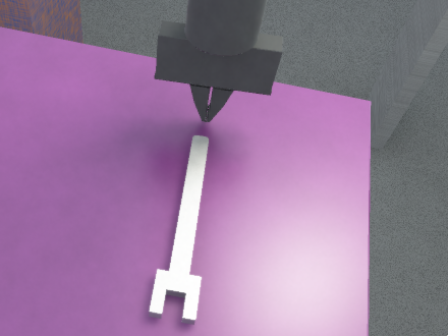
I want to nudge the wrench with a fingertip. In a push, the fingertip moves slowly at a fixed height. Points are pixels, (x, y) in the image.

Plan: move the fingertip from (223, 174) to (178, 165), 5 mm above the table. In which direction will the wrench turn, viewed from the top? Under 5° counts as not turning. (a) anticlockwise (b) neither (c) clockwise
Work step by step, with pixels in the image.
In the image, it goes mostly left.
The center of mass is at (186, 225).
The push's line passes above the center of mass.
Pushing left, above the center of mass, turns it counterclockwise.
Answer: a
